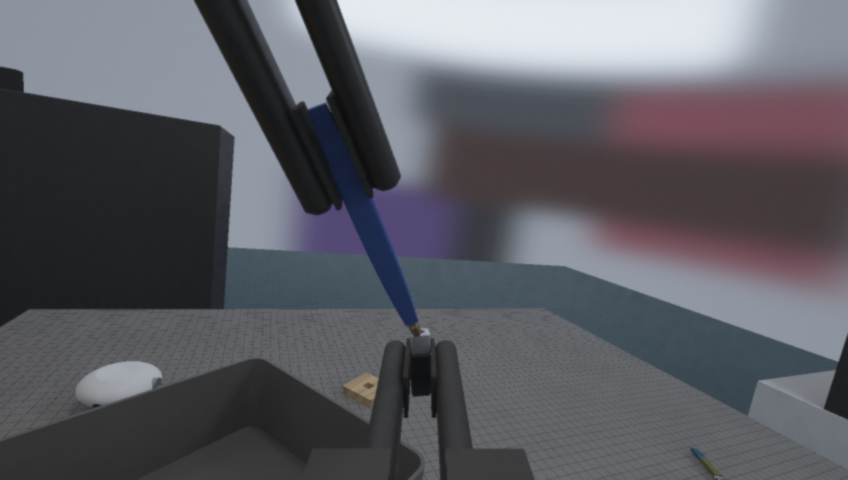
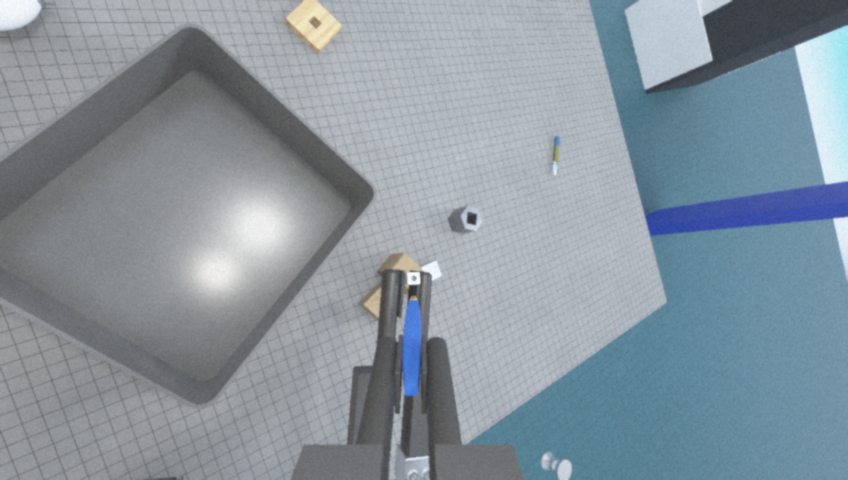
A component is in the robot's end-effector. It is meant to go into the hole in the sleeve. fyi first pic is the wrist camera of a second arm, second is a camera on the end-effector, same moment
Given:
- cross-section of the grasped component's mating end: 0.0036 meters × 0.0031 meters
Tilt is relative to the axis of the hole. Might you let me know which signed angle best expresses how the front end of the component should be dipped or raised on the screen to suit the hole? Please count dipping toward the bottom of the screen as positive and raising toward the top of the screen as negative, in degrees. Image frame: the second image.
+21°

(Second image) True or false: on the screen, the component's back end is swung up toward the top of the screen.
False
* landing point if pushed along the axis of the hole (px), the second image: (411, 298)
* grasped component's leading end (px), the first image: (417, 333)
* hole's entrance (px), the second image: (413, 278)
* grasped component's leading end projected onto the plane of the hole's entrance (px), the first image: (417, 343)
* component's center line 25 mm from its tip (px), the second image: (412, 320)

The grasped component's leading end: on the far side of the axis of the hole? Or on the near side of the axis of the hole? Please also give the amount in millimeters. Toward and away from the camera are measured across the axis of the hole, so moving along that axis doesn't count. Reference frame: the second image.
near side, 0.8 mm

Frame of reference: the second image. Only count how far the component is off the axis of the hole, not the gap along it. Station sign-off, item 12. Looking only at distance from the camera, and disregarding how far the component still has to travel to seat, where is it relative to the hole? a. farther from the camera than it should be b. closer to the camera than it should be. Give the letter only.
b
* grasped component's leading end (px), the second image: (413, 298)
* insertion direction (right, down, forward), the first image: [0.01, 0.99, 0.14]
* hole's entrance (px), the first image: (420, 331)
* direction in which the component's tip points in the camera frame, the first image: [0.30, 0.83, 0.47]

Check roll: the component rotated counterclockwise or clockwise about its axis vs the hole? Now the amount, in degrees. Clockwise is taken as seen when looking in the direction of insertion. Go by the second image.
Can't tell exactly from this view: somewhere between 13° clockwise and 22° counterclockwise. I'd look again from closer, or from another side.
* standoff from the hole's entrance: 3.4 mm

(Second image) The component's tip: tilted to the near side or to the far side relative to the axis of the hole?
far side
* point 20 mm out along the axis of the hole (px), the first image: (419, 277)
